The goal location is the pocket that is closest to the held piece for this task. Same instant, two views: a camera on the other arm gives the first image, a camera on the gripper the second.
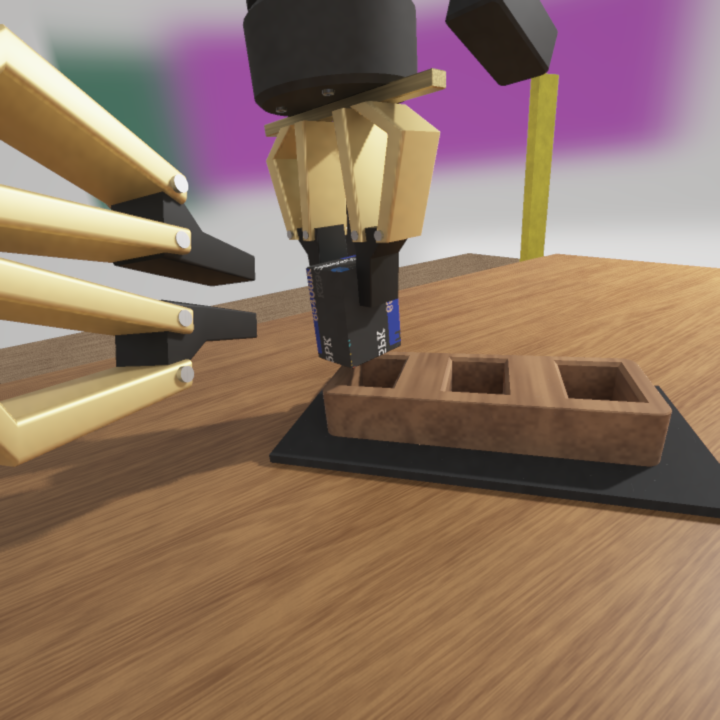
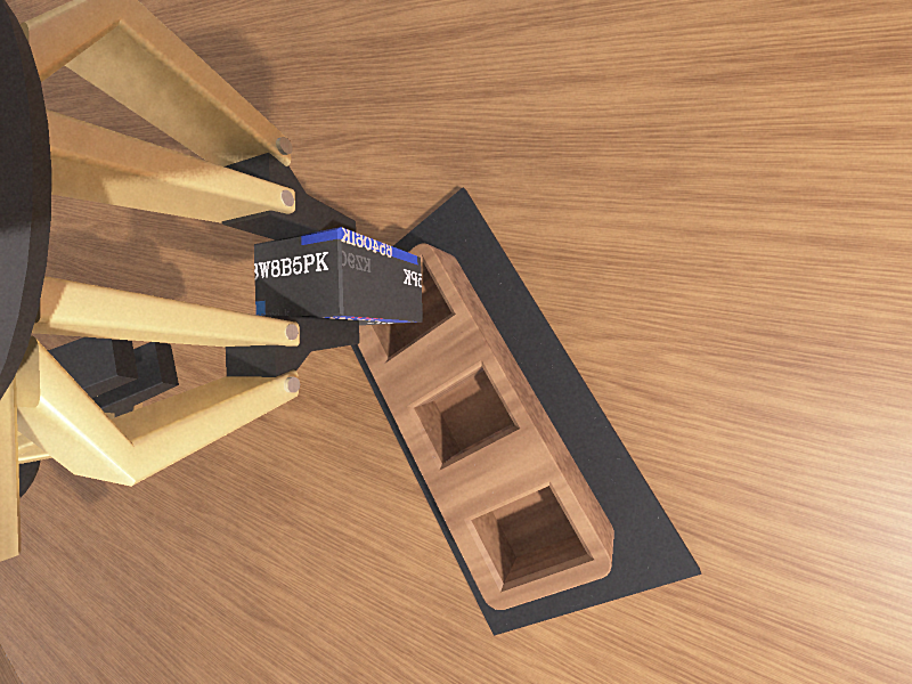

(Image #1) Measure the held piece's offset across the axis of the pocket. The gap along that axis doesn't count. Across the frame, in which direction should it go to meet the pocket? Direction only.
right
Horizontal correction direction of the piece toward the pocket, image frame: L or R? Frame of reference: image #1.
R
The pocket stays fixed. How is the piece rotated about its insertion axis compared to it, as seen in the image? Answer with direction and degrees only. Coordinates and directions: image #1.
clockwise 29 degrees
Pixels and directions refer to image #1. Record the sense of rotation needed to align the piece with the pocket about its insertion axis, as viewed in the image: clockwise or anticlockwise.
anticlockwise
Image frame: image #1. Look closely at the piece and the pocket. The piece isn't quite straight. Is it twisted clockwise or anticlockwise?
clockwise
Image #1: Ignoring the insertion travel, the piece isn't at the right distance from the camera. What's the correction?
Bring it closer to the camera.
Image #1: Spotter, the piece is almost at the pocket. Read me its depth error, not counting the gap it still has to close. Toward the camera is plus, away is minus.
-3.3 mm
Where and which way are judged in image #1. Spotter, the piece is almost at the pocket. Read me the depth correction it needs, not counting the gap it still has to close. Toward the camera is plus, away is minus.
+3.3 mm
